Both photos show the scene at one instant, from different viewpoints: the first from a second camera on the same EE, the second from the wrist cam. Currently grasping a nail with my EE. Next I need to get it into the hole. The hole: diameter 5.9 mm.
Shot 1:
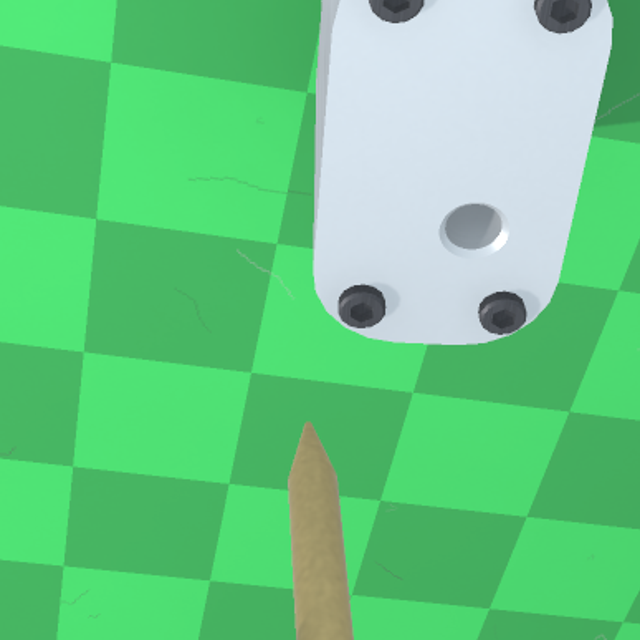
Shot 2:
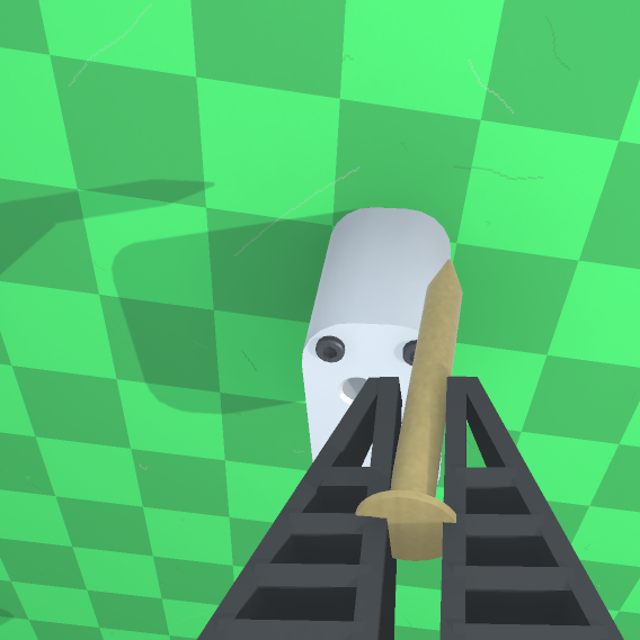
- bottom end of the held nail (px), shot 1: (308, 424)
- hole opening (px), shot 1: (474, 231)
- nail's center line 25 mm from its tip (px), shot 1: (323, 620)
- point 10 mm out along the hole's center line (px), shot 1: (486, 296)
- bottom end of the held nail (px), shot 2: (449, 261)
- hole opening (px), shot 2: (357, 391)
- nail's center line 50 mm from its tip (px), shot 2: (409, 514)
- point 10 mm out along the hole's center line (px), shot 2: (351, 429)
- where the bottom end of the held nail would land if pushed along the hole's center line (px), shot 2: (449, 261)
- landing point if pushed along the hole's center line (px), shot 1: (308, 422)
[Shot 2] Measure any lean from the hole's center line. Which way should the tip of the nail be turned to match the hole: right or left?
Left
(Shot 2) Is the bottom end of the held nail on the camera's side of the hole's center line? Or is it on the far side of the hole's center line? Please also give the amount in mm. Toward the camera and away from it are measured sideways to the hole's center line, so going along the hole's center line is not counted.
camera's side, 30 mm
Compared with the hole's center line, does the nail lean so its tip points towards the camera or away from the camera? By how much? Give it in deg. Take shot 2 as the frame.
towards, 2°
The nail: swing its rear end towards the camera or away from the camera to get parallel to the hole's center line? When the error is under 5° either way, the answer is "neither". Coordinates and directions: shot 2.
neither
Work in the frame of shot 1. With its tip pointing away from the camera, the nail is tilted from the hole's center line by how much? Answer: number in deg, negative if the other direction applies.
+1
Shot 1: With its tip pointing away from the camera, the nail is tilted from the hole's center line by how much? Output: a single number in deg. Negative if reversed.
+1
